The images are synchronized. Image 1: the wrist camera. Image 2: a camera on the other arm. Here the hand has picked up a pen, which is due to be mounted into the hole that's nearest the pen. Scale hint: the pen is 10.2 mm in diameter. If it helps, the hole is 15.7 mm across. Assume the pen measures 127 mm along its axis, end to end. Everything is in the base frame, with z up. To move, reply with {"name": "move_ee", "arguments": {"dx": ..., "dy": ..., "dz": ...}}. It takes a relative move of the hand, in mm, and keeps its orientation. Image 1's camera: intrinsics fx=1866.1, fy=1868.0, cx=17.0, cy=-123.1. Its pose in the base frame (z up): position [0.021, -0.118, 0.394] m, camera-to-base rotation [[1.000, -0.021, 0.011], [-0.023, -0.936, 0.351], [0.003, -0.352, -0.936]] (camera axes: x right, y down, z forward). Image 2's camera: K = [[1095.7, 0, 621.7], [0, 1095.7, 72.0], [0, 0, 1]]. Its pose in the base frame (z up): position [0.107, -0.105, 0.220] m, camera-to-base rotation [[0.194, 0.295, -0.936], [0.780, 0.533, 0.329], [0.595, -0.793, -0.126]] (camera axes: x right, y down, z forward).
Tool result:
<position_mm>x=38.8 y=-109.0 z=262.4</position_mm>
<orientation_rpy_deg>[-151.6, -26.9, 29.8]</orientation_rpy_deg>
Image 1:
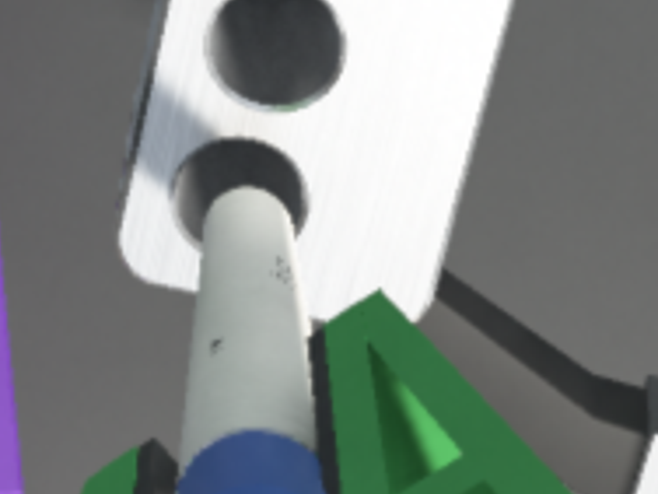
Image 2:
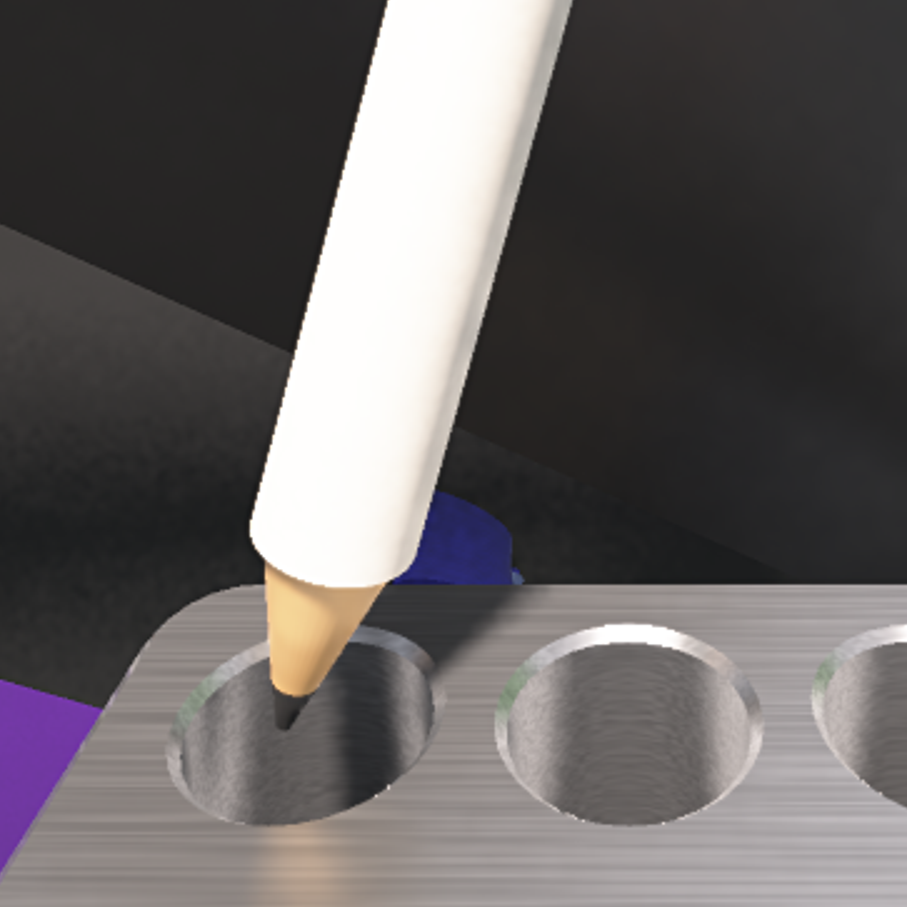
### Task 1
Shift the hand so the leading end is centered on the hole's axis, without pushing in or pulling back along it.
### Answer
{"name": "move_ee", "arguments": {"dx": -1.0, "dy": 1.4, "dz": 0.8}}
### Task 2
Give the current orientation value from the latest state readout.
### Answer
[-151.6, -26.9, 29.8]
